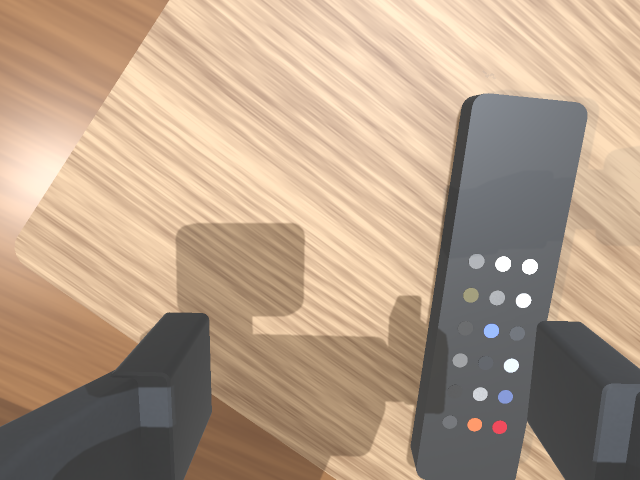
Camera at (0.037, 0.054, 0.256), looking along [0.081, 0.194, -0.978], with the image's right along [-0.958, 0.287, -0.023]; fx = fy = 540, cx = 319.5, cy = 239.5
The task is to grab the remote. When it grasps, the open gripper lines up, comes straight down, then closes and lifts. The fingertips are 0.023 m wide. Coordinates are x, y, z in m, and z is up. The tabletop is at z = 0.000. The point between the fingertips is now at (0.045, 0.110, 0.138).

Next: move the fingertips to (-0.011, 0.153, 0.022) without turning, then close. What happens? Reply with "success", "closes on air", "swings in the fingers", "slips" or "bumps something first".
closes on air

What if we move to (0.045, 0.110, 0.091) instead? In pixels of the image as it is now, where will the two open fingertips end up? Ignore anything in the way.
(243, 301) and (477, 306)

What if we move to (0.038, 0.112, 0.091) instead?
(263, 302) and (498, 307)

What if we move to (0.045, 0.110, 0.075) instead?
(250, 287) and (466, 292)

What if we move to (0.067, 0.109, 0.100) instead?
(168, 327) and (413, 333)

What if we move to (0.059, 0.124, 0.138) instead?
(173, 432) and (483, 440)

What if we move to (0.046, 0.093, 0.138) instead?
(182, 300) and (510, 307)

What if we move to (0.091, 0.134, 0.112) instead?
(111, 439) and (362, 446)
